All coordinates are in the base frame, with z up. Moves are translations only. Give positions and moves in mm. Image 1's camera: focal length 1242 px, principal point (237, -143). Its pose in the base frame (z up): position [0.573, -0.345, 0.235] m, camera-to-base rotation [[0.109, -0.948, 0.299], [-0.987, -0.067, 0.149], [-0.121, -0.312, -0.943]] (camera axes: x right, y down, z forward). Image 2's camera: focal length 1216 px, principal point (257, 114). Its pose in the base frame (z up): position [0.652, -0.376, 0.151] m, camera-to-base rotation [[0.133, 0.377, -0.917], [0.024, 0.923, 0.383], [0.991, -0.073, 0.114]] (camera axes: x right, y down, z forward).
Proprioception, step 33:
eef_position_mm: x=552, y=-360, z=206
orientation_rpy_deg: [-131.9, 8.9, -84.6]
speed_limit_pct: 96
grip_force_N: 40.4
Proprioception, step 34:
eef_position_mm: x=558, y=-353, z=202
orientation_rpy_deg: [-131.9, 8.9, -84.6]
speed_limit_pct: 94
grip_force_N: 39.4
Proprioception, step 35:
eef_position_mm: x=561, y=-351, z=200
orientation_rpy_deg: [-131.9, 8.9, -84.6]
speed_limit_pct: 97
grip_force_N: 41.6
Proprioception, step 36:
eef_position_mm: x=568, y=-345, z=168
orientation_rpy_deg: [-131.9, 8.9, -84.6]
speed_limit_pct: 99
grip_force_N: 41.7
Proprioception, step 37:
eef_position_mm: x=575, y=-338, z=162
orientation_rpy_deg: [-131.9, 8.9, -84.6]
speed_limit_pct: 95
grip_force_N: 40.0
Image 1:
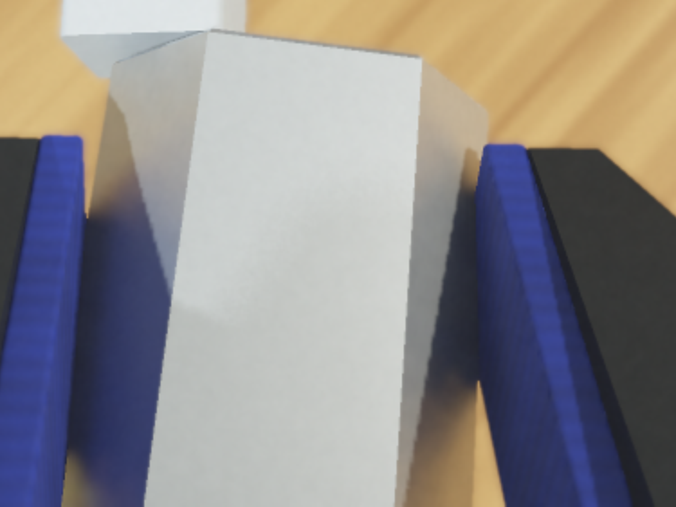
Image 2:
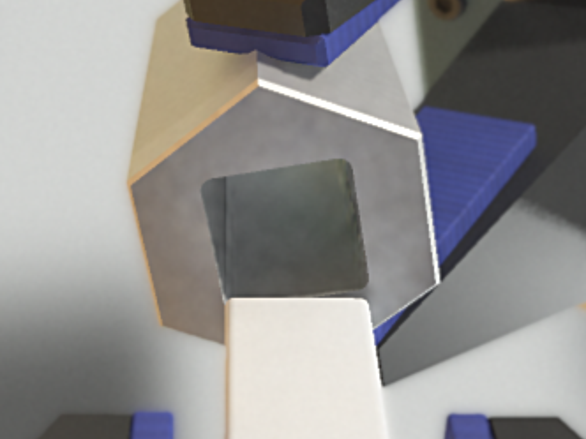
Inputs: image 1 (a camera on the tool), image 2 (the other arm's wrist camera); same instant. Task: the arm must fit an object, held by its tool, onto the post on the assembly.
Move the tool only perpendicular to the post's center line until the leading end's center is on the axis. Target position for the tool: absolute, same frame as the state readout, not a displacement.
x=574, y=-329, z=163
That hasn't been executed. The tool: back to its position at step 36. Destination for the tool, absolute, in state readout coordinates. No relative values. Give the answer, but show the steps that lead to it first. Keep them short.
Now at x=575, y=-338, z=162
Move by x=-7, y=-7, z=6
x: 575 - 7 = 568
y: -338 - 7 = -345
z: 162 + 6 = 168
So: x=568, y=-345, z=168
